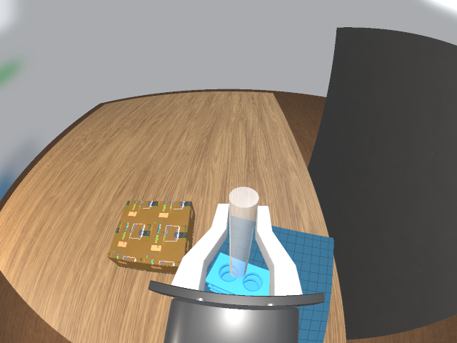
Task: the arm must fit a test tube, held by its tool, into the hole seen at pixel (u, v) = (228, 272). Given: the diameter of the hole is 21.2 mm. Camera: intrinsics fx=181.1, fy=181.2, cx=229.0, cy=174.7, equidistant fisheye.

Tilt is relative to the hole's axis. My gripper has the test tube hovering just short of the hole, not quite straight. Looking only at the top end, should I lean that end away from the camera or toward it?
Toward the camera.
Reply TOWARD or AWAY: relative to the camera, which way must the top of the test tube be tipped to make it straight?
TOWARD
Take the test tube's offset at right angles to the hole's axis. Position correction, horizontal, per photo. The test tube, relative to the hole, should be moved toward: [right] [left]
Left
